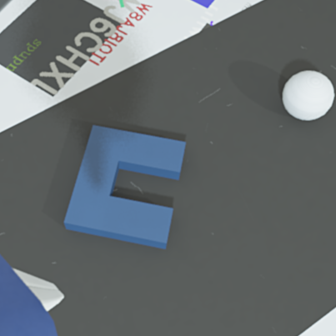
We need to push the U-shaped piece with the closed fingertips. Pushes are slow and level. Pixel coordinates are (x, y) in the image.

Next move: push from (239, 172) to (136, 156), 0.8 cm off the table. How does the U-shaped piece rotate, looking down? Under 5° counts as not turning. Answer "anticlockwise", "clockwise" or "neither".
anticlockwise

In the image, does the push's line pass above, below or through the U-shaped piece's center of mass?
Above it

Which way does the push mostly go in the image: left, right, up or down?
left
